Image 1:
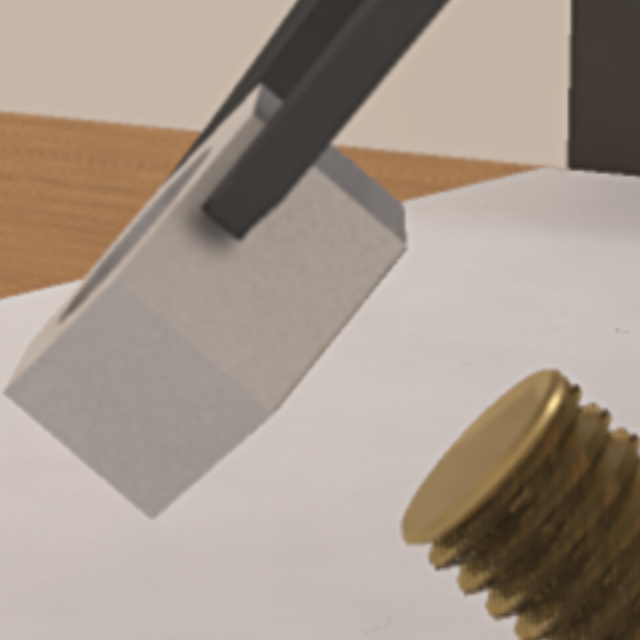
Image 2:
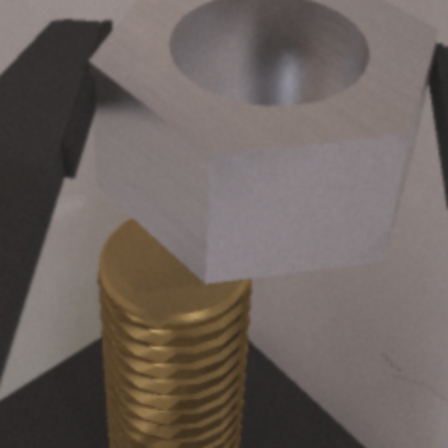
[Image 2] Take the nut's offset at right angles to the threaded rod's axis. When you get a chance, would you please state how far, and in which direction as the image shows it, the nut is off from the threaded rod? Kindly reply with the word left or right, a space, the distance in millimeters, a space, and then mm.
right 11.5 mm
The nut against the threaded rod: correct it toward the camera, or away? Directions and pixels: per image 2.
away
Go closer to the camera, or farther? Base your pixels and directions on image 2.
Farther.
